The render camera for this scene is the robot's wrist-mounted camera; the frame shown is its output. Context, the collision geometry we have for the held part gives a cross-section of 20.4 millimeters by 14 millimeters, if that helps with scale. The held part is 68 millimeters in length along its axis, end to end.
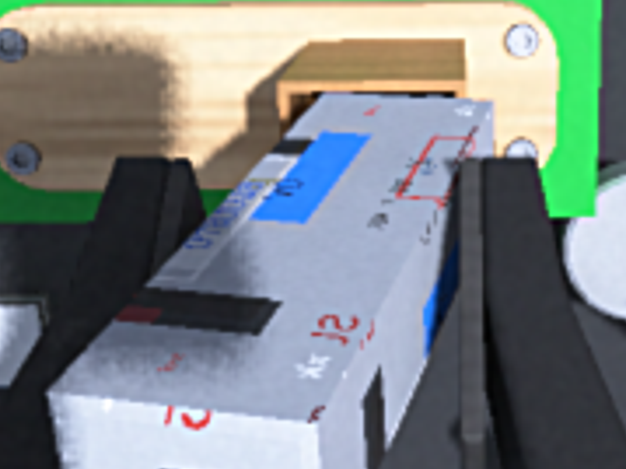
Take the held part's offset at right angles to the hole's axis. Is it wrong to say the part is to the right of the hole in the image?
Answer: No

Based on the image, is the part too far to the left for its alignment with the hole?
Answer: No

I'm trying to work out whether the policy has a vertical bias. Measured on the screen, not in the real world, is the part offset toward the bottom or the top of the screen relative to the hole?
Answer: Top

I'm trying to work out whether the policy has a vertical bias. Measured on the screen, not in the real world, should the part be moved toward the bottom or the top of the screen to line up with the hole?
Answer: Bottom

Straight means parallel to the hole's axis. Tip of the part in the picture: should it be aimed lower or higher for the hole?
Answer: lower

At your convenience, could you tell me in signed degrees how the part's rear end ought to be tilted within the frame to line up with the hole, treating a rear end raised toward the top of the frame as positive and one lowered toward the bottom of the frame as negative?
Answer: +8°

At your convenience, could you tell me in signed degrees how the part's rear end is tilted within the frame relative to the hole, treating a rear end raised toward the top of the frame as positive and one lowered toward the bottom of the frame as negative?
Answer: -8°

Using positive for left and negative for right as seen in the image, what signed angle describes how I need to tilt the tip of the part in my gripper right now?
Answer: 12°
